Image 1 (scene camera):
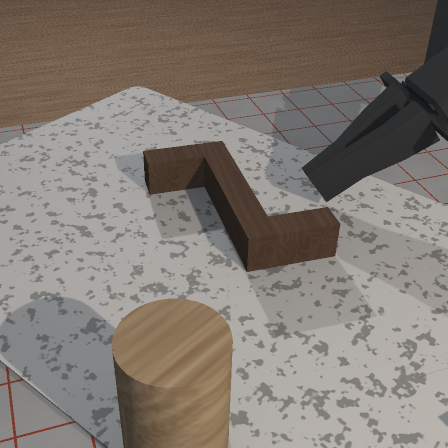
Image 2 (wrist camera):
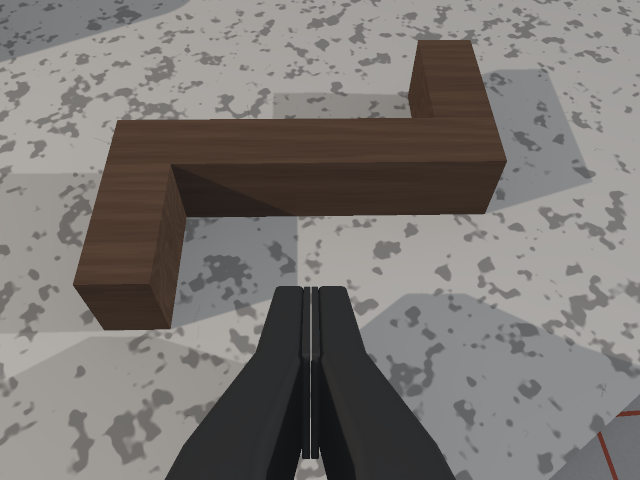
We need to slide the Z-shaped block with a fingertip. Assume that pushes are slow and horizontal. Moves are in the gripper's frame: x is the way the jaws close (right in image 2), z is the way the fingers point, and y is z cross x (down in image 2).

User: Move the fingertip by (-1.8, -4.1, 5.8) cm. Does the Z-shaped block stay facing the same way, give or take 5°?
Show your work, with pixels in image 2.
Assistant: The push goes from (310, 330) to (255, 126).
In image 2, it goes mostly up.
The center of mass is at (307, 168). Projected to the push's height, it's at (307, 163).
The push's line passes left of the center of mass.
Pushing up, left of the center of mass, turns it clockwise.
Answer: No

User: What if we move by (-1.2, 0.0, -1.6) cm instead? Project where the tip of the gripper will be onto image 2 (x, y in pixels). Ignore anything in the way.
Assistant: (256, 367)
